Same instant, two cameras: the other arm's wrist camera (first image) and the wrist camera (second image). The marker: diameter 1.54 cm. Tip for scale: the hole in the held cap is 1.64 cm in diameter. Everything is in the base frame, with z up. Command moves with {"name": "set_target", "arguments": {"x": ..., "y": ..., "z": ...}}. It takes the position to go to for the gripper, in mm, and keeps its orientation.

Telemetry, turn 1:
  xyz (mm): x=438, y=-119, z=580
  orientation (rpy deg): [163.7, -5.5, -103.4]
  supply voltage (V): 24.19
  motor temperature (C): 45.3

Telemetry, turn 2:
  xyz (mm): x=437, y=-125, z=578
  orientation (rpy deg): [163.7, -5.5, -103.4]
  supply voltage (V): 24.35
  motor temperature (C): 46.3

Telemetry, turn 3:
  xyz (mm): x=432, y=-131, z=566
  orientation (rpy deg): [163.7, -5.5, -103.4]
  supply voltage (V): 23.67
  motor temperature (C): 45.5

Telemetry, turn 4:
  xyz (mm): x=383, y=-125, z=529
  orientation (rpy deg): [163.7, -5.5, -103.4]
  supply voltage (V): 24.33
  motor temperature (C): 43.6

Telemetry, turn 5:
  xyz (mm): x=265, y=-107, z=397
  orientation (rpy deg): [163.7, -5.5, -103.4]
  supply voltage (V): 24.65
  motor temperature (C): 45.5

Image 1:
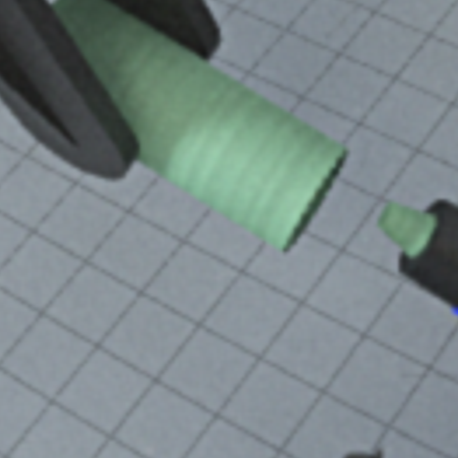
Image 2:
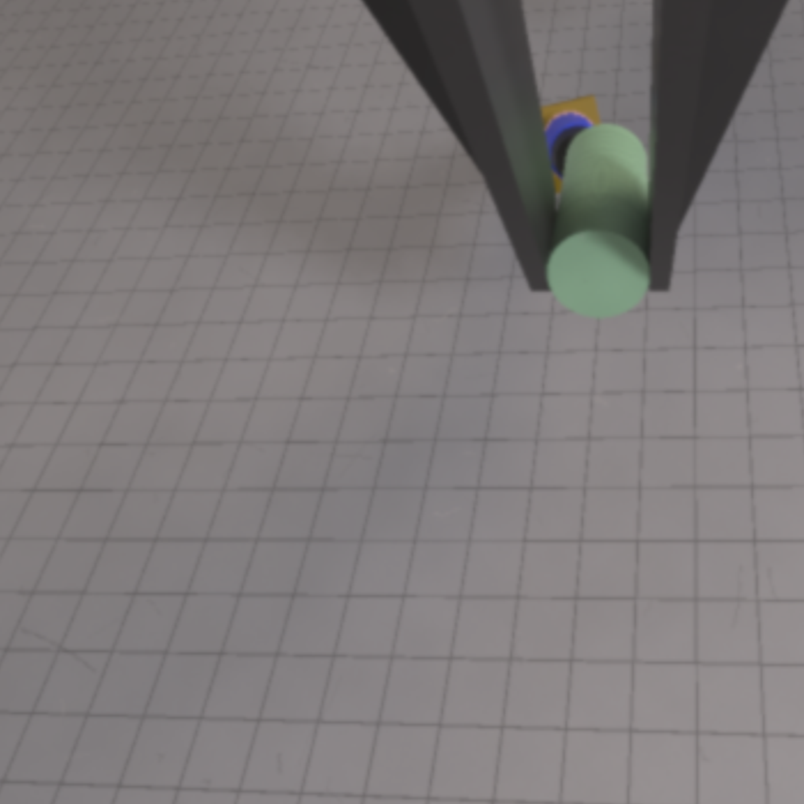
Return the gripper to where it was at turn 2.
{"name": "set_target", "arguments": {"x": 437, "y": -125, "z": 578}}
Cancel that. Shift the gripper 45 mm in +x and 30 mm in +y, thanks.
{"name": "set_target", "arguments": {"x": 310, "y": -77, "z": 397}}
